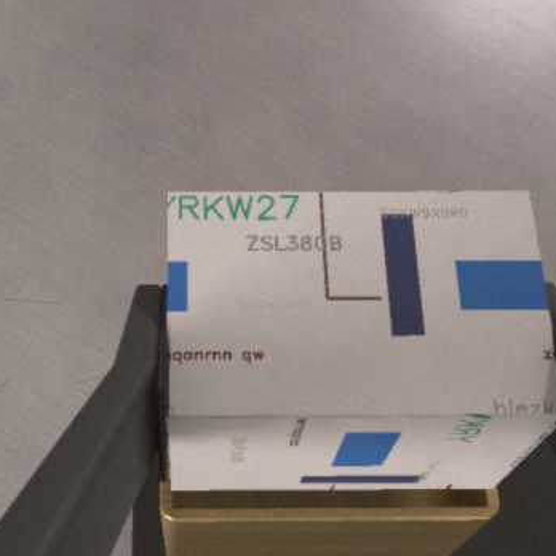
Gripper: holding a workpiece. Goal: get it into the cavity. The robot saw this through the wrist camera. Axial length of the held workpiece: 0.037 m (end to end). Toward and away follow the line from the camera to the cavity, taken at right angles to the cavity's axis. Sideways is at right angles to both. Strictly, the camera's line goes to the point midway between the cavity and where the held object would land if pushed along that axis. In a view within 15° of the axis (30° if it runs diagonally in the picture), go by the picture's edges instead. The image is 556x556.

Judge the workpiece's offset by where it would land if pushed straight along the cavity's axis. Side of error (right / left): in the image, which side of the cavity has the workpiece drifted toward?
Left
